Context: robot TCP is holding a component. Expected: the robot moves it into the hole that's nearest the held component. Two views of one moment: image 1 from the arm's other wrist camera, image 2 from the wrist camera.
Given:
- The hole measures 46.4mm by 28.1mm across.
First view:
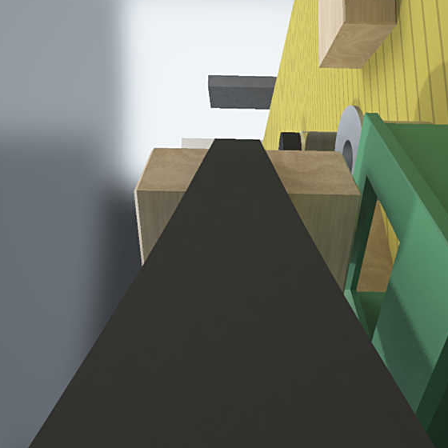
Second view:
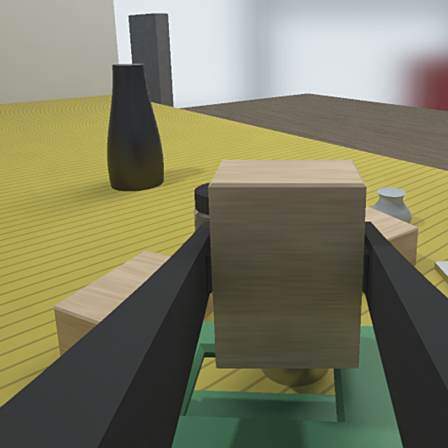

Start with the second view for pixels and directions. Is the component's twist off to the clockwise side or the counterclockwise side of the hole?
counterclockwise
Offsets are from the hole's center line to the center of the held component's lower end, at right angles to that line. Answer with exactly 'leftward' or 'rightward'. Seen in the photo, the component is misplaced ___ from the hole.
rightward
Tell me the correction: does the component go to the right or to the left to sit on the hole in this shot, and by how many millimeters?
To the left, 7.8 millimeters
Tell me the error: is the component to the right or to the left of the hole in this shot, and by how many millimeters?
To the right, 7.8 millimeters
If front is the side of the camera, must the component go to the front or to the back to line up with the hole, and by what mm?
To the front, 9.0 mm.
